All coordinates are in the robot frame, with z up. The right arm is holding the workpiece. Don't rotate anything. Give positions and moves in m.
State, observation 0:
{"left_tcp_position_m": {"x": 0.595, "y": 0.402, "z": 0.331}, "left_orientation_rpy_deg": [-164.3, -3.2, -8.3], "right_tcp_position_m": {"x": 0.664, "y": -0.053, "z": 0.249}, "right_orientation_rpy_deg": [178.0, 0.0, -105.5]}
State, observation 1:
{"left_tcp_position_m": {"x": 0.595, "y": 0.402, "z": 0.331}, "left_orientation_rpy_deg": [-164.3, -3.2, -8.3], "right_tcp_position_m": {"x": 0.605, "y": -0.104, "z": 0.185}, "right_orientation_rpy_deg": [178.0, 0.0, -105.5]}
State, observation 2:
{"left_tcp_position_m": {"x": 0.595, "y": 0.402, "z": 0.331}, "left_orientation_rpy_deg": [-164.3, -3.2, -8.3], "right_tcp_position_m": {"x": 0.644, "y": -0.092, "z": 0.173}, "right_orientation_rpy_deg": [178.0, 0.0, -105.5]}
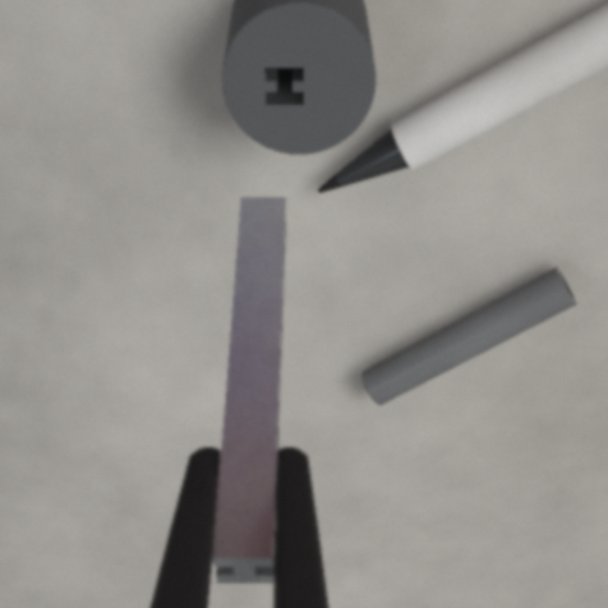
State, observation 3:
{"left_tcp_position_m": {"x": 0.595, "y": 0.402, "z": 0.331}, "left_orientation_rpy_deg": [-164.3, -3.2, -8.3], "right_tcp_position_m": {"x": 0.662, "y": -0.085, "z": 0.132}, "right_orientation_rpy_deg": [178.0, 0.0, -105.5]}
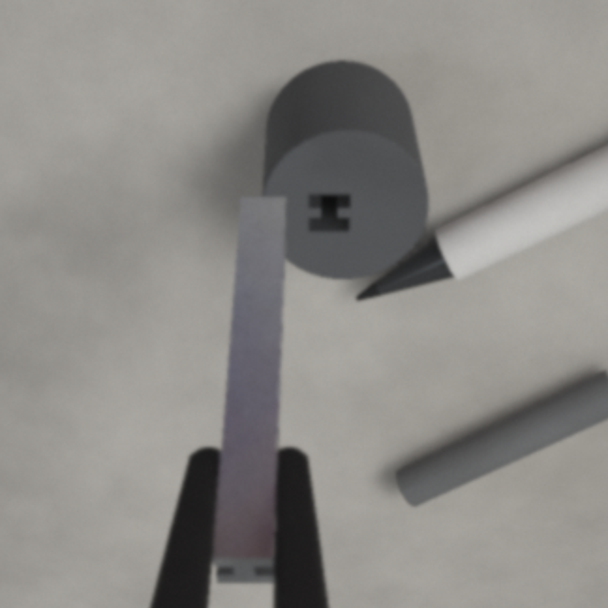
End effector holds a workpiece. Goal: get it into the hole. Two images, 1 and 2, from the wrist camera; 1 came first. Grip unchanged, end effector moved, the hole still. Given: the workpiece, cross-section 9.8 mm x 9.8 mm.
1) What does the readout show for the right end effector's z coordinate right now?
0.132
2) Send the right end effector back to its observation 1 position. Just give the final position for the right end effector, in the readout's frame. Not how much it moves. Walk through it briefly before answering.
Now at {"x": 0.662, "y": -0.085, "z": 0.132}
Move by {"x": -0.057, "y": -0.019, "z": 0.053}
x: 0.662 - 0.057 = 0.605
y: -0.085 - 0.019 = -0.104
z: 0.132 + 0.053 = 0.185
So: {"x": 0.605, "y": -0.104, "z": 0.185}
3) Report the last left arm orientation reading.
[-164.3, -3.2, -8.3]
